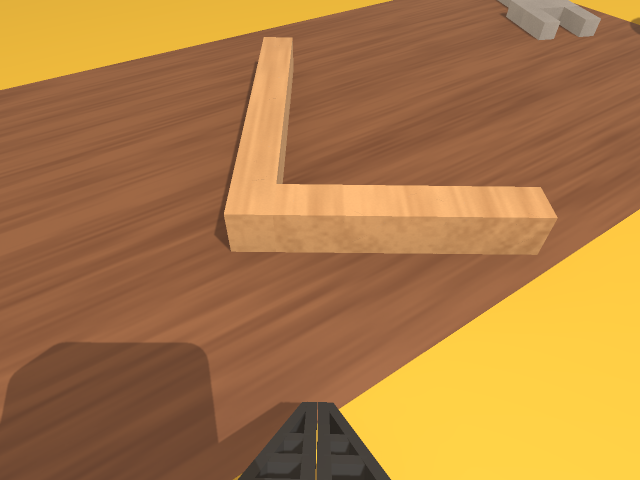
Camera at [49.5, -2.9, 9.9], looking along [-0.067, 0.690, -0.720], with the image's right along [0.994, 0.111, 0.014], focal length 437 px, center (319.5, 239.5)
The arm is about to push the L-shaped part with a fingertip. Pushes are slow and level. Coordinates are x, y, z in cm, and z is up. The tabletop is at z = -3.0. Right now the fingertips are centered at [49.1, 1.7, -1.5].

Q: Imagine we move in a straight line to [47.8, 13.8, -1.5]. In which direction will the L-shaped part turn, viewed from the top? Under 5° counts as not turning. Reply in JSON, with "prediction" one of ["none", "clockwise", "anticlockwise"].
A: {"prediction": "none"}

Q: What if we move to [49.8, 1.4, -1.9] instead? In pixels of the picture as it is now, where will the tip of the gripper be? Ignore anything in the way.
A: [342, 434]

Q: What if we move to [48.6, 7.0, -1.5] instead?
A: [321, 260]

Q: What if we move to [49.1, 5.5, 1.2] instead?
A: [334, 240]

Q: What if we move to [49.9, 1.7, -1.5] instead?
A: [349, 417]

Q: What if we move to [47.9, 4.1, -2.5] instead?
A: [289, 348]
